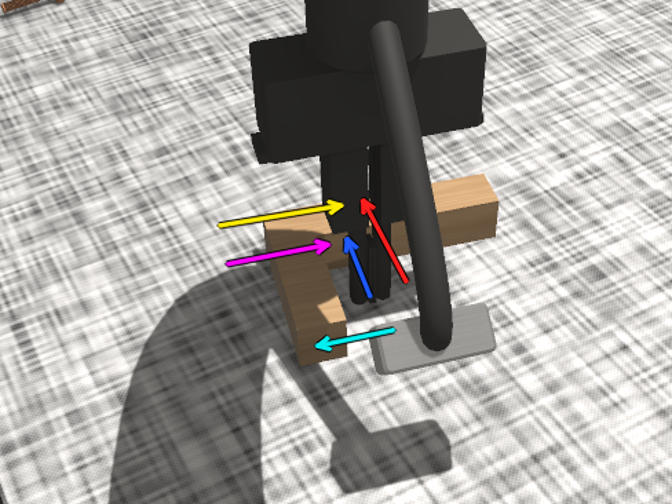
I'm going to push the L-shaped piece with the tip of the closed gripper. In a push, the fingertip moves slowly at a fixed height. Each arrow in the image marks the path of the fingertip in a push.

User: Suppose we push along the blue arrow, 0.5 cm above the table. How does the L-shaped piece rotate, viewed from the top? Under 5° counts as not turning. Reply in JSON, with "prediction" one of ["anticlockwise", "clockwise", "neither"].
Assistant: {"prediction": "neither"}
